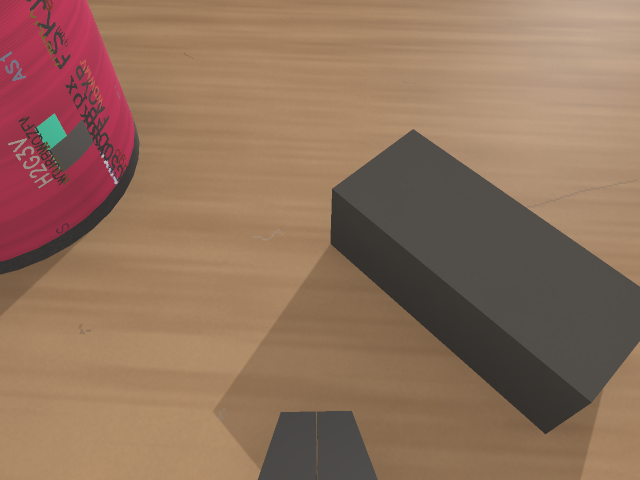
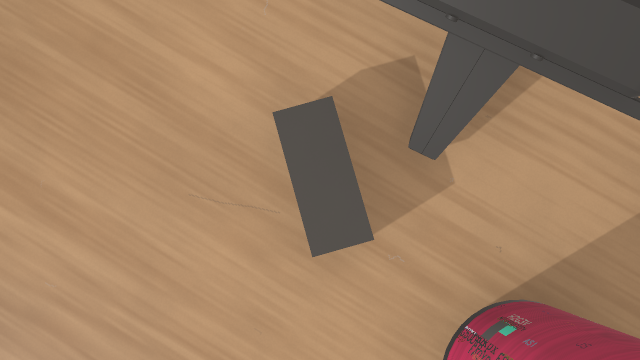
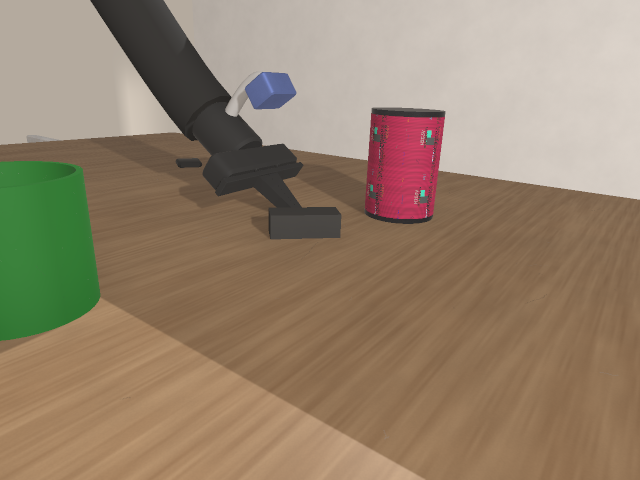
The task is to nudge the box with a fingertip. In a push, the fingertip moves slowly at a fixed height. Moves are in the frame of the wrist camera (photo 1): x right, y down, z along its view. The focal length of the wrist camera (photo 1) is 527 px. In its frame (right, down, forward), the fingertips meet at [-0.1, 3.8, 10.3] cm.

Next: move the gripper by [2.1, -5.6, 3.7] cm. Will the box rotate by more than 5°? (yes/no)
yes

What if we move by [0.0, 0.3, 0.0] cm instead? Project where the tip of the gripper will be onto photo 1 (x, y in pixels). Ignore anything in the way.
[318, 450]

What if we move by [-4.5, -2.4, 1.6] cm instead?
[116, 300]

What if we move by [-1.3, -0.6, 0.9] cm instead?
[256, 387]
